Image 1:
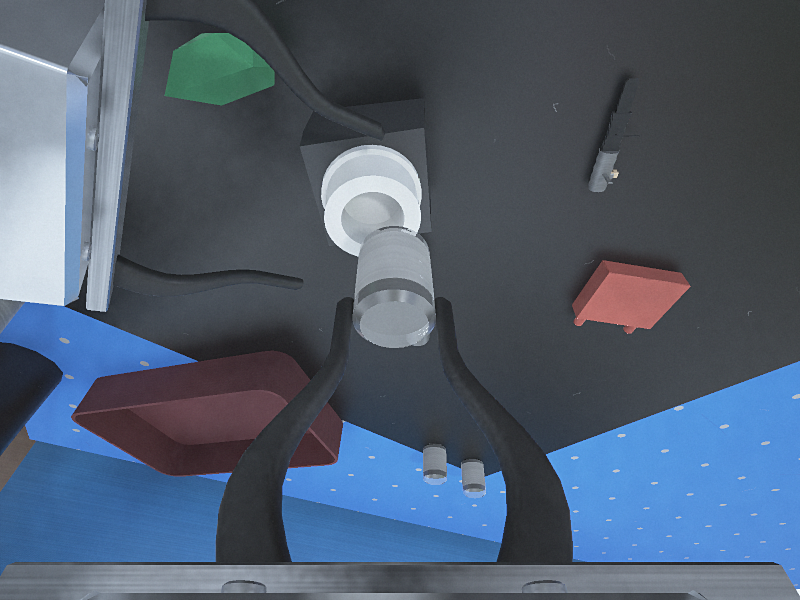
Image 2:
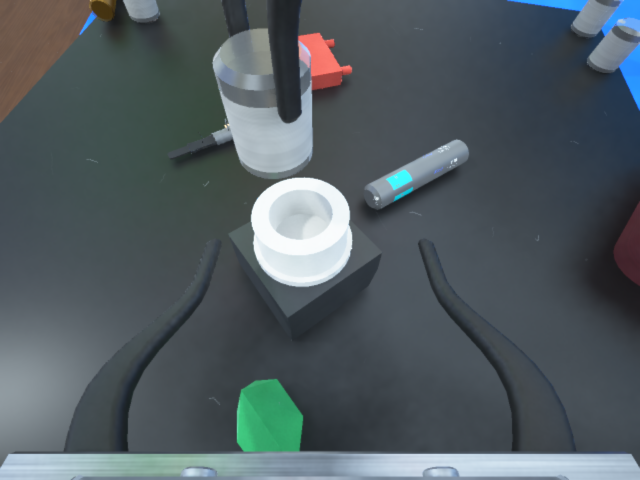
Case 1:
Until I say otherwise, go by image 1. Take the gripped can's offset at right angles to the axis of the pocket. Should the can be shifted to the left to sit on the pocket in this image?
Yes

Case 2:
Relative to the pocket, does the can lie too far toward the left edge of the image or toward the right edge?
It lies too far toward the right edge.

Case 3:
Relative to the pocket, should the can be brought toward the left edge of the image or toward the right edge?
It should be brought toward the left edge.

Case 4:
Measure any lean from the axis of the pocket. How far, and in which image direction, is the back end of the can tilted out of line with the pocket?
4° to the left

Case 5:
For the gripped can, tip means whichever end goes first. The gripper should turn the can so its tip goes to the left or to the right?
So the tip goes to the left.

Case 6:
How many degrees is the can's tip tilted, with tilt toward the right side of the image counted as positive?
4°

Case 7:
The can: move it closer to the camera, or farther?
Farther

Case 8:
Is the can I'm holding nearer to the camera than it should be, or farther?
It's nearer than it should be.

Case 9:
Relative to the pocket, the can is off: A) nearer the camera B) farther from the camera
A
